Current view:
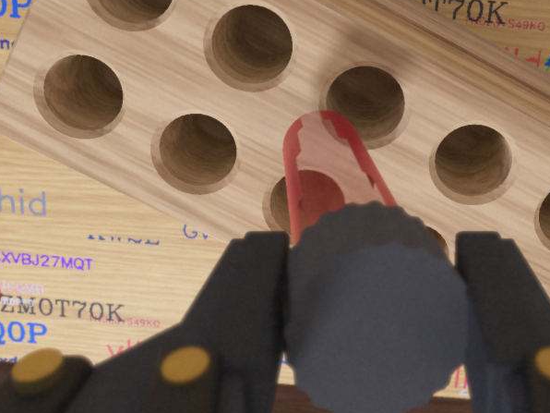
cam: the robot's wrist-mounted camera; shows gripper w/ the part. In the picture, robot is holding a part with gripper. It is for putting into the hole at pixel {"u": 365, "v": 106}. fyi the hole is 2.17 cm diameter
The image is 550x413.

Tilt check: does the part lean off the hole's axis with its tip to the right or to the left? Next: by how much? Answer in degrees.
left, 10°
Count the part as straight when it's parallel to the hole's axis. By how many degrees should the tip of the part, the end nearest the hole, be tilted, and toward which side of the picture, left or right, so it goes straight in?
10° to the right
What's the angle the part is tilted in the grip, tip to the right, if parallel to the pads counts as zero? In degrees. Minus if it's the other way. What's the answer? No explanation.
-10
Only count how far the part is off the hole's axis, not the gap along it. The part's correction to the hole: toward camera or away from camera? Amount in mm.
Toward camera, 10 mm.
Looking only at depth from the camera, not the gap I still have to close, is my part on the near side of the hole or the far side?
It's on the far side.
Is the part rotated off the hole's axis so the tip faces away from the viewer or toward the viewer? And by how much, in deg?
away, 7°
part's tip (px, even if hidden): (320, 146)
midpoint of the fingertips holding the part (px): (372, 272)
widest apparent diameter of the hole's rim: 80 px
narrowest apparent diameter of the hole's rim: 75 px
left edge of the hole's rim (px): (325, 100)
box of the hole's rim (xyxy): [325, 68, 404, 143]
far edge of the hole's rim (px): (359, 143)
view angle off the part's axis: 18°
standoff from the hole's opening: 9 mm
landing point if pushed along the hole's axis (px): (323, 134)
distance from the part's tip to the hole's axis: 14 mm
